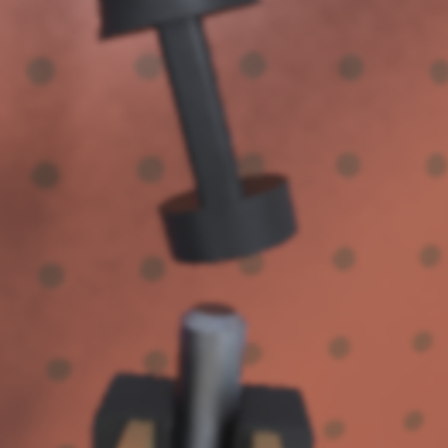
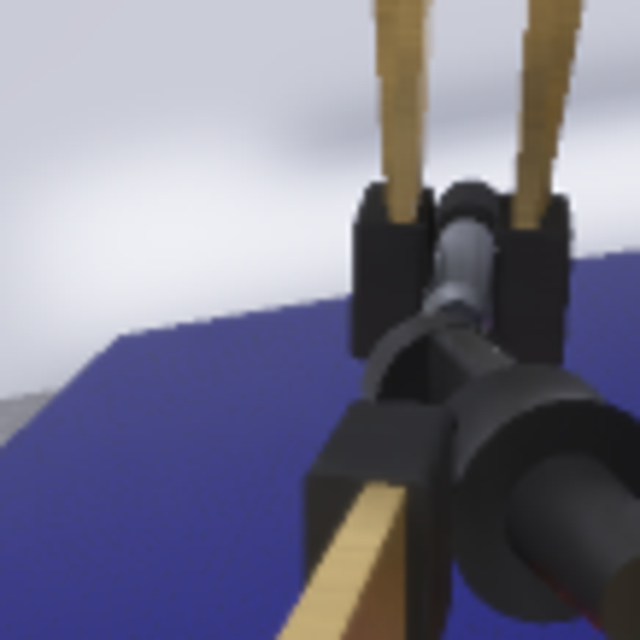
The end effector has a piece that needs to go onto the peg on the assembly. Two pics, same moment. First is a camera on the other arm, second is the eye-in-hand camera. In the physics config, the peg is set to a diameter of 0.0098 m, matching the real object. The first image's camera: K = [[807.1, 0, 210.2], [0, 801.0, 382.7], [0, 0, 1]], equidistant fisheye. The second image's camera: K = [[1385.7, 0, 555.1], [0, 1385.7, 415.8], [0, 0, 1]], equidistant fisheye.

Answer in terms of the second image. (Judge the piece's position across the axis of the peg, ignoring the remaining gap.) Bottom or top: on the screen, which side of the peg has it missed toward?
bottom

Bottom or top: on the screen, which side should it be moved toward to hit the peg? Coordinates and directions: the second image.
top

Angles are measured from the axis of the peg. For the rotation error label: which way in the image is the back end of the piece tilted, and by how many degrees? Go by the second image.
Right, 18.2°
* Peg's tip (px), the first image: (214, 309)
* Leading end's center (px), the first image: (235, 243)
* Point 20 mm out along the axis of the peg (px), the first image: (226, 171)
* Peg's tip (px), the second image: (456, 322)
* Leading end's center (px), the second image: (434, 385)
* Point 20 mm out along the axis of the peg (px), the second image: (451, 360)
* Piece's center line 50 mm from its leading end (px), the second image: (577, 527)
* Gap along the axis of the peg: 0.83 cm
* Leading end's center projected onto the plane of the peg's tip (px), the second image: (437, 369)
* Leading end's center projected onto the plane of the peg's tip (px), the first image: (229, 296)
